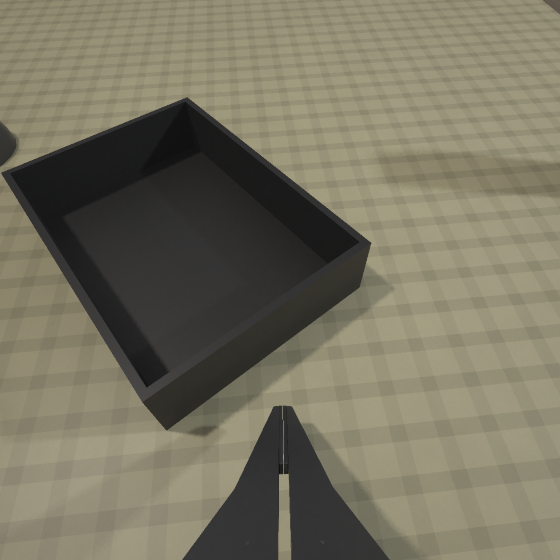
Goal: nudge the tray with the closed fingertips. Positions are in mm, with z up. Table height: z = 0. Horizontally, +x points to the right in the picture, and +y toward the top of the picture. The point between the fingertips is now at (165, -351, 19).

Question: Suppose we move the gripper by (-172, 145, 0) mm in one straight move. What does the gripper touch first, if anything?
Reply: The tray

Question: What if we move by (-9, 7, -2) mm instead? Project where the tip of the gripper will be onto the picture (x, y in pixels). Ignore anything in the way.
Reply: (262, 395)

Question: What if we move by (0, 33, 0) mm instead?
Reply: (282, 338)

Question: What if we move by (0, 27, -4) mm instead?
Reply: (282, 354)

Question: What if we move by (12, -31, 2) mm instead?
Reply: (314, 492)
